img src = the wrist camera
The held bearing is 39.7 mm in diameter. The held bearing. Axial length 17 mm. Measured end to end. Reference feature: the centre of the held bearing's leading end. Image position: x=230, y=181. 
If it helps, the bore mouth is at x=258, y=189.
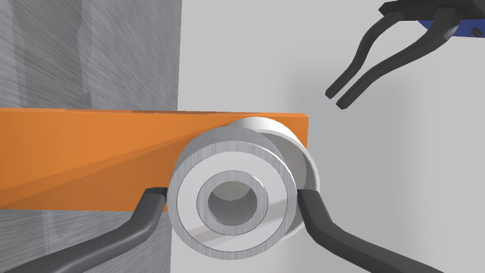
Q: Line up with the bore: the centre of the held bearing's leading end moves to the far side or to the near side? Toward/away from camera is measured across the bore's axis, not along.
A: far side
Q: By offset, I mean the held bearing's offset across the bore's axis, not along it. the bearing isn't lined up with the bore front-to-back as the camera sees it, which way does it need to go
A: back, away from the camera
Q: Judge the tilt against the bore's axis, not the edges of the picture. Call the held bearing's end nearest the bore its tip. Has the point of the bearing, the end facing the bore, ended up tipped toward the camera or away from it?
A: Toward the camera
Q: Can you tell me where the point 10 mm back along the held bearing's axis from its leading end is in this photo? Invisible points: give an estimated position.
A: x=231, y=193
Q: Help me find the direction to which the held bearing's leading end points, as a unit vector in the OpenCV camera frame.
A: [-0.06, -0.27, 0.96]
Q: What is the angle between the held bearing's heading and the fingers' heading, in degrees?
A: 4
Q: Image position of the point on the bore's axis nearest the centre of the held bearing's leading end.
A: x=259, y=191
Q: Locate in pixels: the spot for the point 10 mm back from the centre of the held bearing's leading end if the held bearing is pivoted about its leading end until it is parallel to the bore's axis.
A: x=229, y=191
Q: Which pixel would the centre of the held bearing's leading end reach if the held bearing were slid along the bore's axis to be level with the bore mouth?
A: x=230, y=179
